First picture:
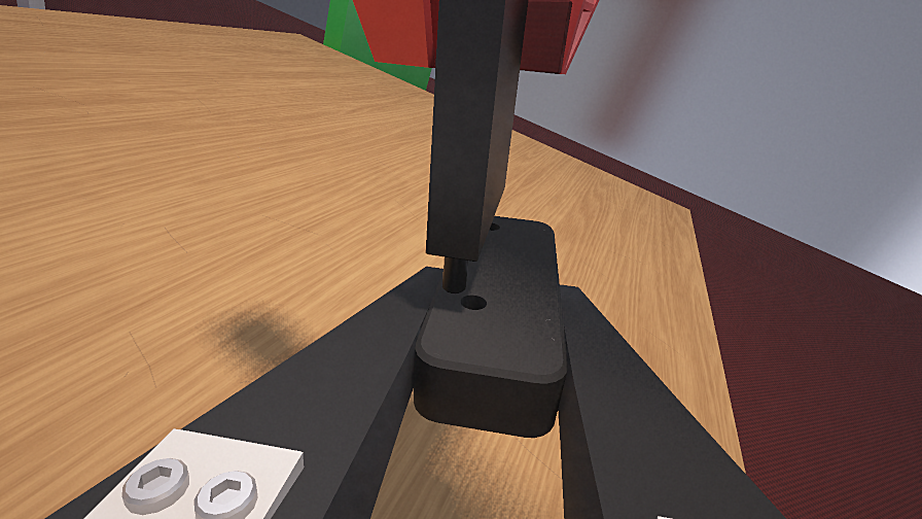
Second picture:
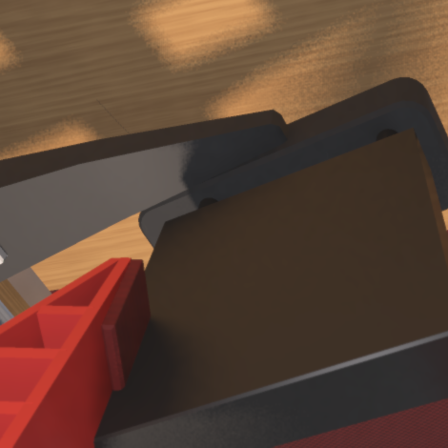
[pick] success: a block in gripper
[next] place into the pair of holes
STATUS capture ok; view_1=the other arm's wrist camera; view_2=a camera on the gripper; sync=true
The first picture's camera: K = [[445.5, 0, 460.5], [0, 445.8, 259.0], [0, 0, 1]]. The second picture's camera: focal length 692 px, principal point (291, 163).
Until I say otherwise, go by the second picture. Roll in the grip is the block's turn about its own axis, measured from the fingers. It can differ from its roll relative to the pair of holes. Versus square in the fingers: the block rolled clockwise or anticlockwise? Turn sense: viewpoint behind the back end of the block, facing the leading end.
anticlockwise
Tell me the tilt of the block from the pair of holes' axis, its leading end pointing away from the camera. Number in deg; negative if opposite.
2
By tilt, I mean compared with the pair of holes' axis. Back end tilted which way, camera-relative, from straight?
Toward the camera.
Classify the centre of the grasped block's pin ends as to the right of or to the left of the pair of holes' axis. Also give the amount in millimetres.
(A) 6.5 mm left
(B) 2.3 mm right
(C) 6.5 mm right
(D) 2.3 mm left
D
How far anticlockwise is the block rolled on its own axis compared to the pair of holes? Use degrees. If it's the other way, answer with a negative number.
-3
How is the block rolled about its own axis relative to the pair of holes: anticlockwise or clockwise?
clockwise
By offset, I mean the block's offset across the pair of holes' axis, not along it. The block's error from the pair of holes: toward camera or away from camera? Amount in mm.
Toward camera, 3.2 mm.
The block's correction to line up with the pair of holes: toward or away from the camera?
Away
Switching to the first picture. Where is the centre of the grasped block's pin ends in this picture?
(470, 251)
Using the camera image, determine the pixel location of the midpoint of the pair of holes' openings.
(483, 258)
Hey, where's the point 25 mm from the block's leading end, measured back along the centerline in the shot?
(478, 163)
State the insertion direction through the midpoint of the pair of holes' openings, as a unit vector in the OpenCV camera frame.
[-0.07, 0.88, 0.46]
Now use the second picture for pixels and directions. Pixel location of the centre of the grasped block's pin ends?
(296, 173)
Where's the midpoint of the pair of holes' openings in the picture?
(304, 183)
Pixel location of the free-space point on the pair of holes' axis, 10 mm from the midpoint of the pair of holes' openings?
(300, 205)
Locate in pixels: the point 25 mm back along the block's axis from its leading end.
(290, 229)
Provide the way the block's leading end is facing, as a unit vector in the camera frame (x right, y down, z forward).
[0.06, -0.45, 0.89]
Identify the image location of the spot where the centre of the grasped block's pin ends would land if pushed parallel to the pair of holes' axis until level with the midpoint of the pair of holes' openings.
(297, 170)
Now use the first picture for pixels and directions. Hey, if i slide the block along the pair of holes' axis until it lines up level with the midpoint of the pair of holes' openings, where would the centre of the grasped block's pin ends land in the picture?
(469, 256)
